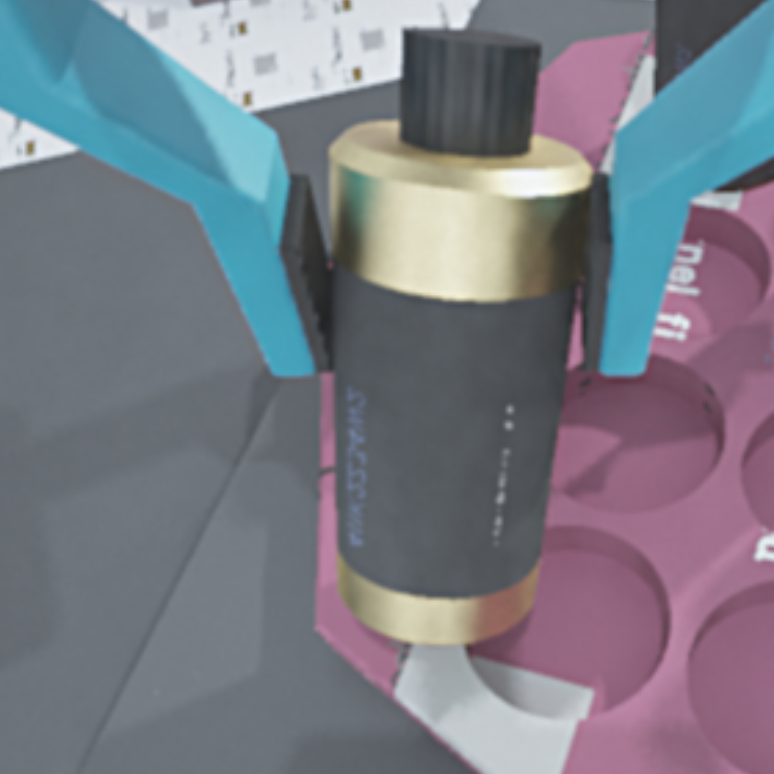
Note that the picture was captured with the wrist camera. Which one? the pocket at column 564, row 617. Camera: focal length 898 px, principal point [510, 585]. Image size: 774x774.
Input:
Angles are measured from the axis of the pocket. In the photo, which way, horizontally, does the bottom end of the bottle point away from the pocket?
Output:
Left
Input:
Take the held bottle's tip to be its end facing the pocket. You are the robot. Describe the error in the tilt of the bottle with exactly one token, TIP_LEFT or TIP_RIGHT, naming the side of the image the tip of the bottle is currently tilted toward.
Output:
TIP_LEFT
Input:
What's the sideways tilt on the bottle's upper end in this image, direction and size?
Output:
Right, 19°
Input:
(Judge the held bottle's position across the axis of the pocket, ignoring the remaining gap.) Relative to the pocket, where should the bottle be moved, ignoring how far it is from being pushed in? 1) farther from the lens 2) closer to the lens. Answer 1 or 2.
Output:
2
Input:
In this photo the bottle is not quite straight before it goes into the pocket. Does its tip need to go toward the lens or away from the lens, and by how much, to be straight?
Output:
Away from the lens, 27°
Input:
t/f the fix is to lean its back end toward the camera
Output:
true
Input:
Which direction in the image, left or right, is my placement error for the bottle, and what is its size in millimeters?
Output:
Left, 20 mm
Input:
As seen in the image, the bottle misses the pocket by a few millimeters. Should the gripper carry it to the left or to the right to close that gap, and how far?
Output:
To the right, 20 mm
